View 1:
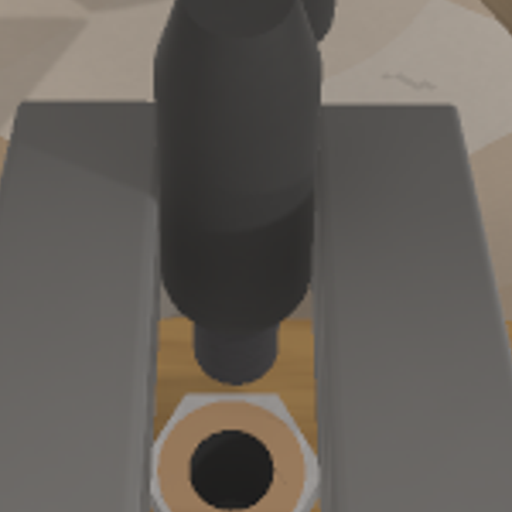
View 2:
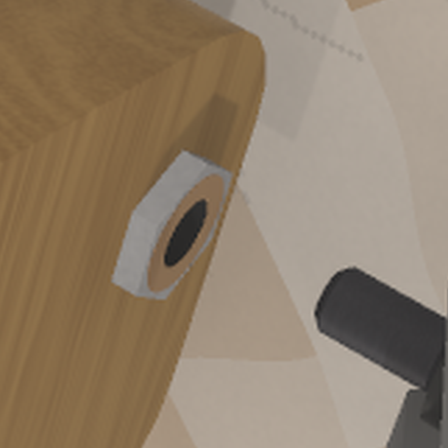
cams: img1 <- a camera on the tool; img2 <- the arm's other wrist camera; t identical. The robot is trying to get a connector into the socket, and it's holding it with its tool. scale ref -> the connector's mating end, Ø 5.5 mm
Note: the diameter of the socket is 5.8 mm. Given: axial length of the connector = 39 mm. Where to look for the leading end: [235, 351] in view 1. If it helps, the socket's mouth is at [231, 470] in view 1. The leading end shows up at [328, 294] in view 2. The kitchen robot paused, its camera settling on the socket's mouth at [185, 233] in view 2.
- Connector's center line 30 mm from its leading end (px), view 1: [237, 91]
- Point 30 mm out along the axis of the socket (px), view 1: [232, 240]
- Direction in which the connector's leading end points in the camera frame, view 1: [0.01, 0.69, 0.72]
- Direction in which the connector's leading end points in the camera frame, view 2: [-0.86, -0.43, 0.27]
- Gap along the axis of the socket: 11.5 mm
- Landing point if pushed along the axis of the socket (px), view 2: [202, 222]
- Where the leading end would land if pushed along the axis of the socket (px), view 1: [235, 433]

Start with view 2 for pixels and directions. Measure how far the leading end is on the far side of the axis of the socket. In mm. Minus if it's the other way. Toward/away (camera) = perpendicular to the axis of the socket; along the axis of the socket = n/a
2.3

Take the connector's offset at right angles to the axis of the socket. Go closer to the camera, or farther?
Closer.

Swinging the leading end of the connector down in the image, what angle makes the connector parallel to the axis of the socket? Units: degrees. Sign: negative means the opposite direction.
0

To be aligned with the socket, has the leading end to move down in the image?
Yes
